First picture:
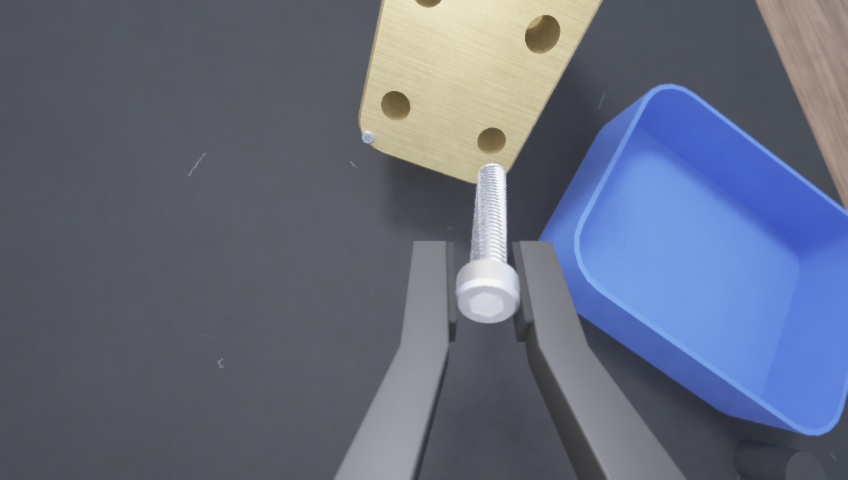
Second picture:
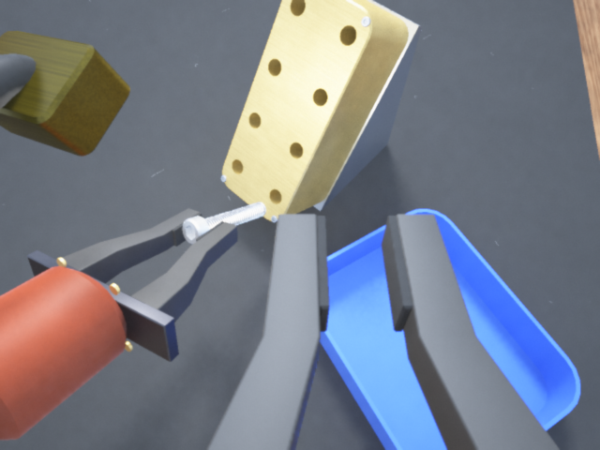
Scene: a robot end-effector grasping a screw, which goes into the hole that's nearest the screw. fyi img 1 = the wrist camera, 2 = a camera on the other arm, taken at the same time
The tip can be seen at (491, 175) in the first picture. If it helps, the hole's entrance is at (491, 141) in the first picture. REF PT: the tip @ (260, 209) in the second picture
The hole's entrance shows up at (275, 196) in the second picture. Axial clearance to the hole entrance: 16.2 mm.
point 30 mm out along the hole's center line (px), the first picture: (494, 182)
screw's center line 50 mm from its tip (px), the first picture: (487, 273)
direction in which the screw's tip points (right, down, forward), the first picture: [0.14, -0.65, 0.74]
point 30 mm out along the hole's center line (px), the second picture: (248, 206)
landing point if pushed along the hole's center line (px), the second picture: (274, 203)
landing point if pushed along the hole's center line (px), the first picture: (490, 153)
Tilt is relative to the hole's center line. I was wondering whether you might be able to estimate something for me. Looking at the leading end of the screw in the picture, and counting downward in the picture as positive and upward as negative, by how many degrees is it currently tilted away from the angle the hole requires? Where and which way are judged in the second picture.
+2°
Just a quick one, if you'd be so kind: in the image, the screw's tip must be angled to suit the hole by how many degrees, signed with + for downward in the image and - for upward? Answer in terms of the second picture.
-2°
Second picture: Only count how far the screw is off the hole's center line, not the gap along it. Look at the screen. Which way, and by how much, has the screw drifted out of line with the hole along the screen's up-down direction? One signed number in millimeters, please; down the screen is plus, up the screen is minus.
+4.3 mm
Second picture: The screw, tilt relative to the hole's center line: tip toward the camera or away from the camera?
toward
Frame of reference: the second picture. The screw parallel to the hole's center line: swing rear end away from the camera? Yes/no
no
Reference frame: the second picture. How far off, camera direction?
2.8 mm too far from the camera.
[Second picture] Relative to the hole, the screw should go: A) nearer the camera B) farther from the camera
A
